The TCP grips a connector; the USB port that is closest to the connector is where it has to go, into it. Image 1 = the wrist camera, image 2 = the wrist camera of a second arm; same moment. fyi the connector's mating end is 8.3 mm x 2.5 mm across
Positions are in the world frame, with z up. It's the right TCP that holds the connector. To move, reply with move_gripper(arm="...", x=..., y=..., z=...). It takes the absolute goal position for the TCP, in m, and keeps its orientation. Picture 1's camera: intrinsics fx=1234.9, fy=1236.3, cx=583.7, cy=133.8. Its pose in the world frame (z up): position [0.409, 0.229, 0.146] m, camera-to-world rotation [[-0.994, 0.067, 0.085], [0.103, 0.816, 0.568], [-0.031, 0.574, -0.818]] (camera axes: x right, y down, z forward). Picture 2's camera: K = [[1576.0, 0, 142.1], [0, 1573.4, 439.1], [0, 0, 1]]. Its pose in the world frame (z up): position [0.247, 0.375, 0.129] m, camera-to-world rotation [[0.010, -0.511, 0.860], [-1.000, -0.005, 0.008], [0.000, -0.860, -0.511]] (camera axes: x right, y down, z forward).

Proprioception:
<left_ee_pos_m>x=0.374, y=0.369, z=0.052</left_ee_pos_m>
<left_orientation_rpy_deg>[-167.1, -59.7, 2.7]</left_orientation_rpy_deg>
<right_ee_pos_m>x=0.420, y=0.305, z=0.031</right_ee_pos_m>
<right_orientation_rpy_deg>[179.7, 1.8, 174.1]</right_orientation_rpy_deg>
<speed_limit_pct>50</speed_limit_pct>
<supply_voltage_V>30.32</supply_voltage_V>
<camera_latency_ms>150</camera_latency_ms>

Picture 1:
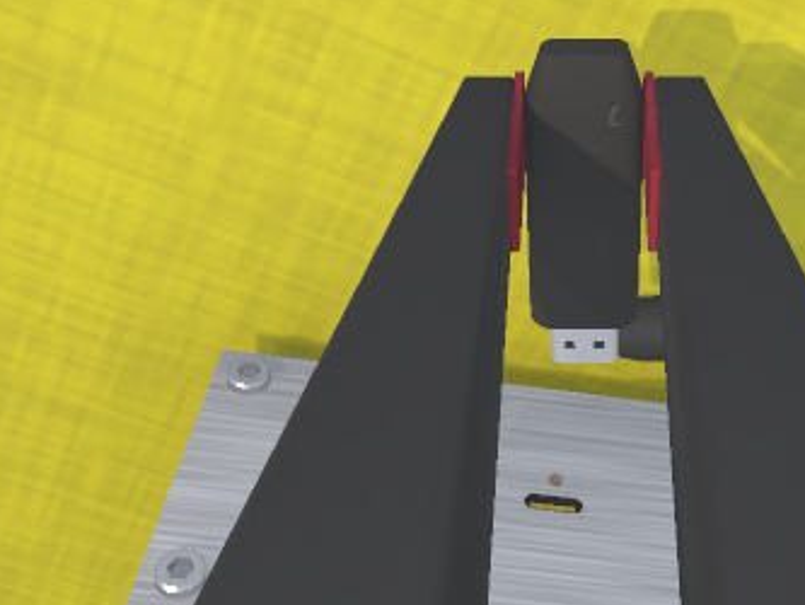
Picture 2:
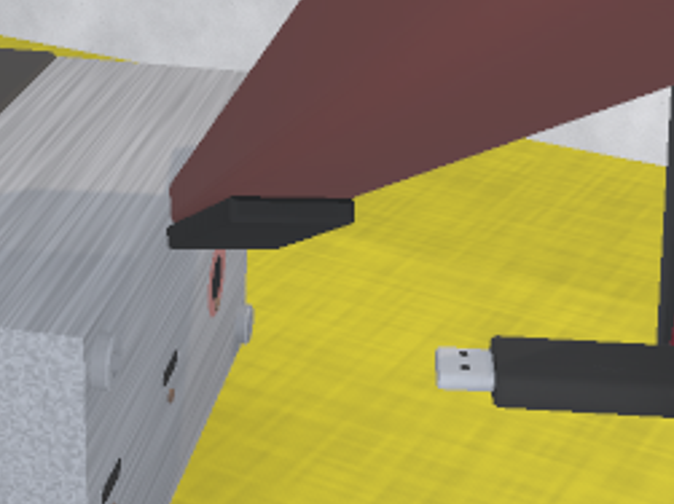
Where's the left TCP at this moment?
x=0.374, y=0.369, z=0.052
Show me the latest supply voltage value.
30.32 V
